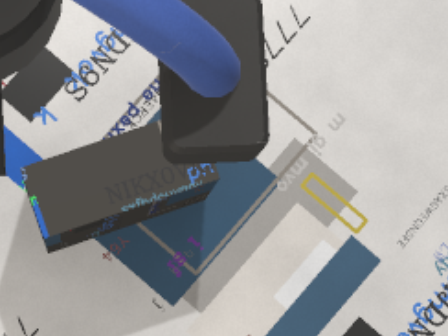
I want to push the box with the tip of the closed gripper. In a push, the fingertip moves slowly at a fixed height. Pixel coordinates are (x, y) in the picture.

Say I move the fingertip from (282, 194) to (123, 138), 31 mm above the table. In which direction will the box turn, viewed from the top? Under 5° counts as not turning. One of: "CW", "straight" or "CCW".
CCW
